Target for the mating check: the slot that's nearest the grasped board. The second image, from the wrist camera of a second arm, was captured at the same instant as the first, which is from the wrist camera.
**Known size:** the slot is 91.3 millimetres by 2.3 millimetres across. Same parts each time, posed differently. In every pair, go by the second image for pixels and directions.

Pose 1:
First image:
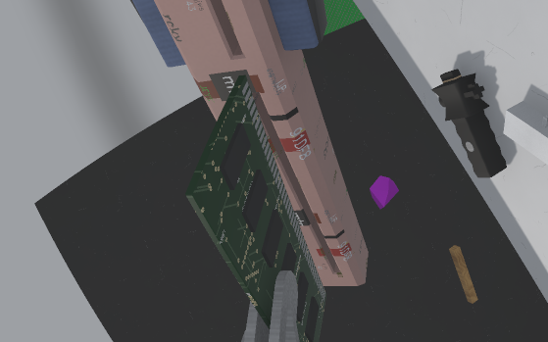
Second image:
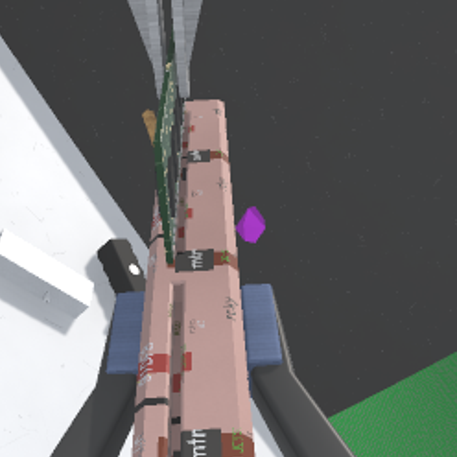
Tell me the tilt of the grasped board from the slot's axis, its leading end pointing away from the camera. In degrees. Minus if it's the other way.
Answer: 6
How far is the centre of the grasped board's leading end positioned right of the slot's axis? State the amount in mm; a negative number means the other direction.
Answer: -1.1
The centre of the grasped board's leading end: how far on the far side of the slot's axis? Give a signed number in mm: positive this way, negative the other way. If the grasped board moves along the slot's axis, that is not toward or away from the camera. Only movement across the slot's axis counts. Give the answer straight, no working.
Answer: -10.1
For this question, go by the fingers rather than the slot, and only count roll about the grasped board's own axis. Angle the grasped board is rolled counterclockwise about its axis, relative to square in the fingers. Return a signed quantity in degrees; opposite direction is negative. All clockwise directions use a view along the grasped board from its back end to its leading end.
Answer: 0

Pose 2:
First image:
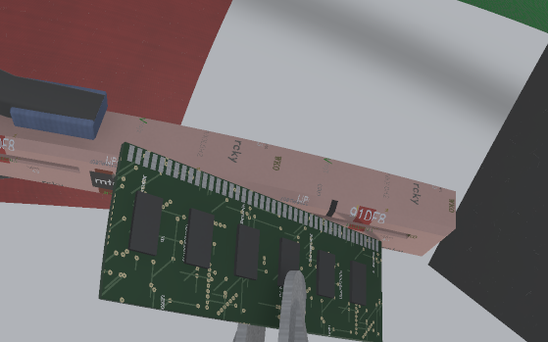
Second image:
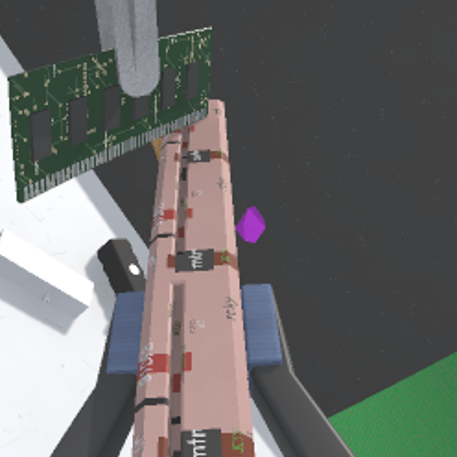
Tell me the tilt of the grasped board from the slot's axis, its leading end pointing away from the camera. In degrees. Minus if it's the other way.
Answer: -5
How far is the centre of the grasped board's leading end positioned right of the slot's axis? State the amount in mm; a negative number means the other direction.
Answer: -16.2
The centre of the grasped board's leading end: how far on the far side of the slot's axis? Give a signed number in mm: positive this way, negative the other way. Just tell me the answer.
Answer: 3.0
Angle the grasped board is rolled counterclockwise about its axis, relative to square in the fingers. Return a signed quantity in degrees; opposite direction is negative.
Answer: 29

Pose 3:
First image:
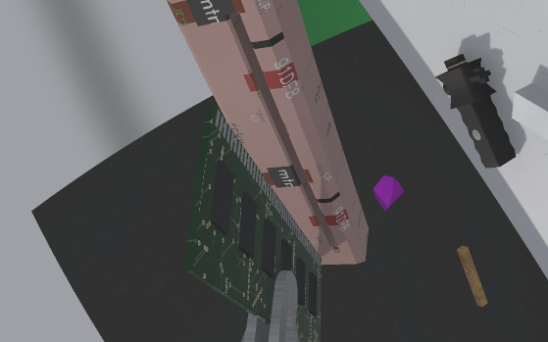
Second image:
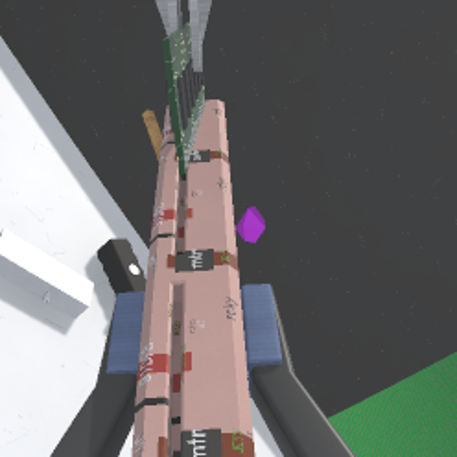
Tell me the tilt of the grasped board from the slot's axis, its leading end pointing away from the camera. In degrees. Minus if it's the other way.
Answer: -11
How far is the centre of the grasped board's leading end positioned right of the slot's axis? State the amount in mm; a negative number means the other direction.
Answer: 4.6
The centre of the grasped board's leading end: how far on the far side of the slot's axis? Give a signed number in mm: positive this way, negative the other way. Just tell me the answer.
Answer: 6.5
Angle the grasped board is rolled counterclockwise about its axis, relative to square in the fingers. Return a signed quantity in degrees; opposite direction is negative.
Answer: 0

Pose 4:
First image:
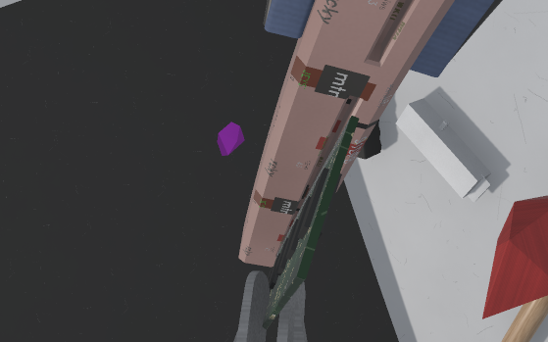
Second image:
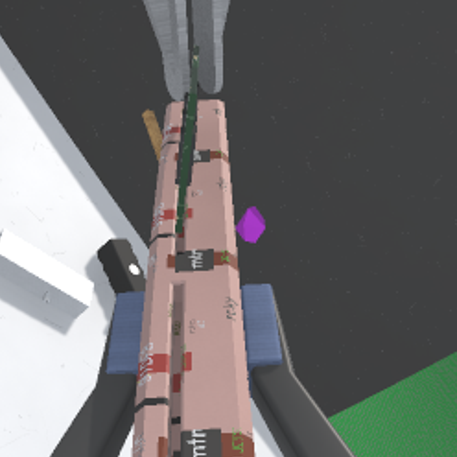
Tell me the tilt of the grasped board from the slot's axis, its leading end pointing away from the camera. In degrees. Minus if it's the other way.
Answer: -5
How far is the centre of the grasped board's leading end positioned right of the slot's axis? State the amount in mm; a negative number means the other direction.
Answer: 0.5
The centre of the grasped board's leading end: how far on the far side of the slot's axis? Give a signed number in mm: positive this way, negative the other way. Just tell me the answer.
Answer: -7.8
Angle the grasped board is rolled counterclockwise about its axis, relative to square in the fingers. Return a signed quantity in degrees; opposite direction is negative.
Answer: -27
